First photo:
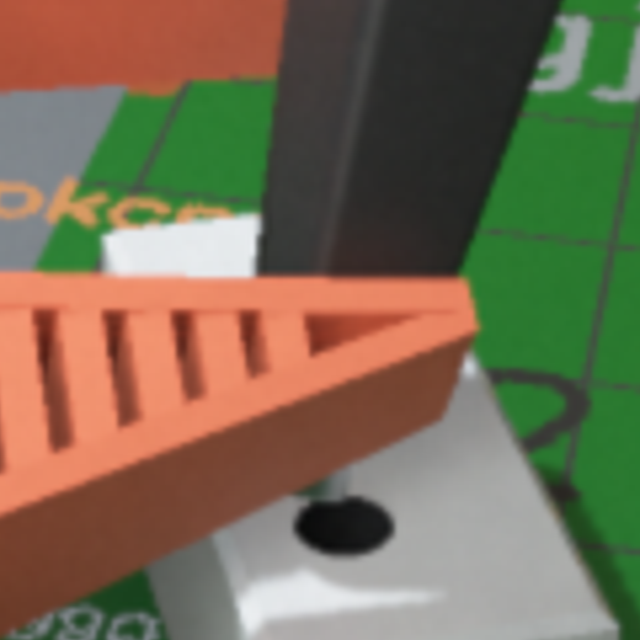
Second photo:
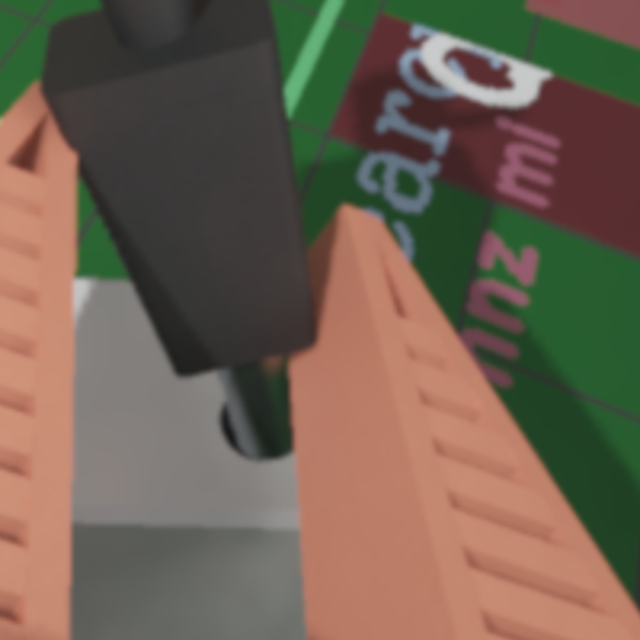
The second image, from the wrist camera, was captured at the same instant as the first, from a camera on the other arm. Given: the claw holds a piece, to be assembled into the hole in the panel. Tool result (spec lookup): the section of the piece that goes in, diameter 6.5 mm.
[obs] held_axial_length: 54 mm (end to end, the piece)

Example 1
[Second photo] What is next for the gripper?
Swing the piece's tail end 25° right and 12° towards the camera, pivoting on its tip. Move the piece 1.6 mm left and 3.0 mm away from the camera. Then guide it straight in.
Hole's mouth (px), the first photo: [344, 525]
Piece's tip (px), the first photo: [298, 487]
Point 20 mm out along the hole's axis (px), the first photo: [352, 274]
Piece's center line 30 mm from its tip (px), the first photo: [407, 41]
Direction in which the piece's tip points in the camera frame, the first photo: [-0.25, 0.96, 0.10]
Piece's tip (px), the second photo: [274, 432]
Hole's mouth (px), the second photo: [256, 423]
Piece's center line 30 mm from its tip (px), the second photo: [182, 119]
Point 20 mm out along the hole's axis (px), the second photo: [290, 276]
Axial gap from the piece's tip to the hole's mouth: 4.2 mm
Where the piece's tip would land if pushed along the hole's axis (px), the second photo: [266, 461]
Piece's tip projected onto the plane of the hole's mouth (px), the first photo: [297, 538]

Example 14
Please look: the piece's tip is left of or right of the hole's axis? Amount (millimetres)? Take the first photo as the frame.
Left, 3.1 mm
